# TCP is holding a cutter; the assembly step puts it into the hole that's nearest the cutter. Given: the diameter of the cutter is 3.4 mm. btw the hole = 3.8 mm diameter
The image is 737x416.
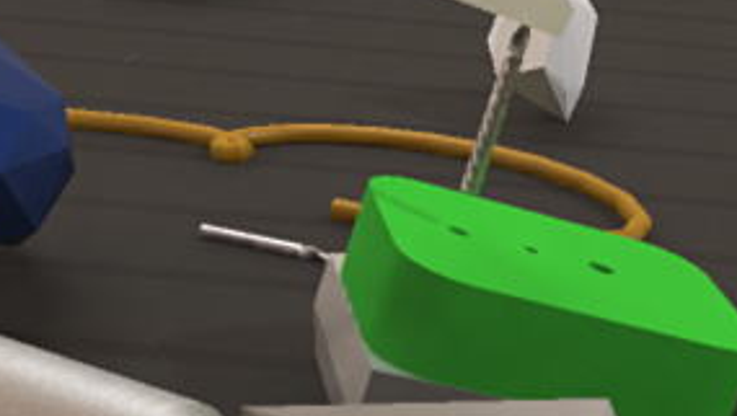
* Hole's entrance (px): (458, 231)
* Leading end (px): (468, 192)
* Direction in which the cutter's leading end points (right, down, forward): [-0.34, 0.88, 0.33]
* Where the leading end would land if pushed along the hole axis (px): (455, 230)
